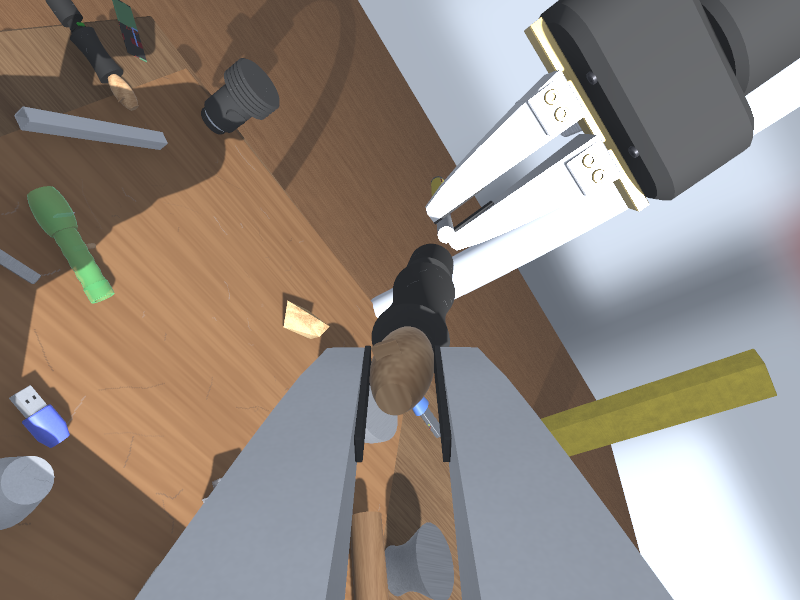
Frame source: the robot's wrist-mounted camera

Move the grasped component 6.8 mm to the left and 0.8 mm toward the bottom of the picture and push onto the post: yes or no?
No. That move goes the wrong way. Tilt the grasped component's tail end 5° to the right, pivoting on its leading end. Shift the grasped component 6.8 mm to the right and 0.8 mm toward the bottom of the picture. Then push it straight on.
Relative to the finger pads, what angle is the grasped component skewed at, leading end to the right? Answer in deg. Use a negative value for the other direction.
+8
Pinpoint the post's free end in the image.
(446, 234)
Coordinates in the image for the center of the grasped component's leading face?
(431, 265)
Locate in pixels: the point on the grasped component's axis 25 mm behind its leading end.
(424, 289)
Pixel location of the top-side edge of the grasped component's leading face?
(431, 243)
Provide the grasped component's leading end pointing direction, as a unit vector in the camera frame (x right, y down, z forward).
[0.14, -0.35, 0.93]
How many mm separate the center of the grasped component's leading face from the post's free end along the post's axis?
Can't tell exactly when looking along the axis: roughly 36 to 58 mm. A look from the side would help.
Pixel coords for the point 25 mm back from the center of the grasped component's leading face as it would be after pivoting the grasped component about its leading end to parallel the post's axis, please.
(432, 289)
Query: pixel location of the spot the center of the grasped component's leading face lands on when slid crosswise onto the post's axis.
(451, 267)
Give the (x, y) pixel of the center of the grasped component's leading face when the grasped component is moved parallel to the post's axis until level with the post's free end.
(430, 232)
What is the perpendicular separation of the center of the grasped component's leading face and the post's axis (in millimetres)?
6.8
